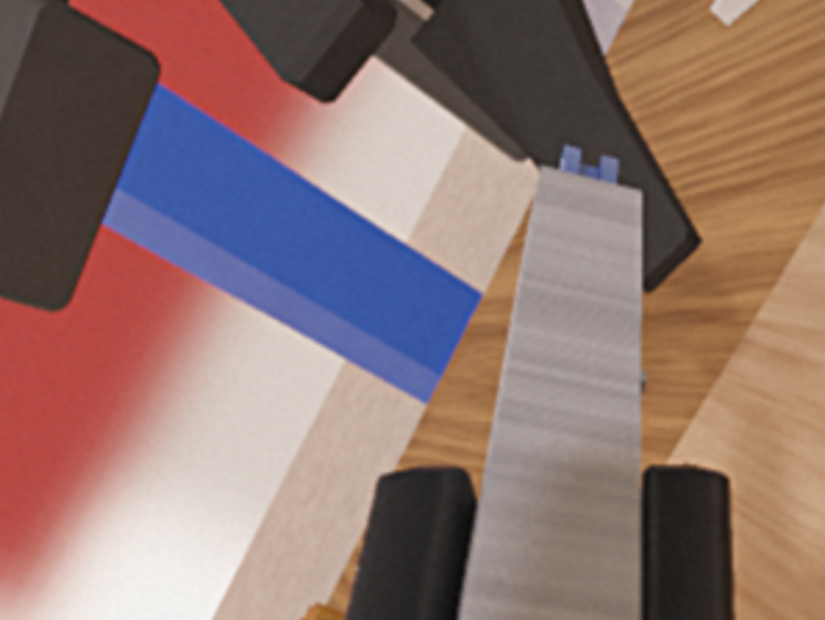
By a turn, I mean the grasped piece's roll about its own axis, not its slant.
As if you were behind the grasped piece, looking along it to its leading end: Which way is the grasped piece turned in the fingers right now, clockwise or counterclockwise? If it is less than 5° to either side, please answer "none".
Clockwise
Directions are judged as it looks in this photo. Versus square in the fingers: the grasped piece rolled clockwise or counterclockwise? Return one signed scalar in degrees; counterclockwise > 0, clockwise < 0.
-17
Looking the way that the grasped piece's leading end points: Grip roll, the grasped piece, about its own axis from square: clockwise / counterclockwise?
Clockwise
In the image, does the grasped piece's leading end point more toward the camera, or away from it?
Away
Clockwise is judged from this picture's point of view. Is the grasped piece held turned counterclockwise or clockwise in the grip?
Clockwise
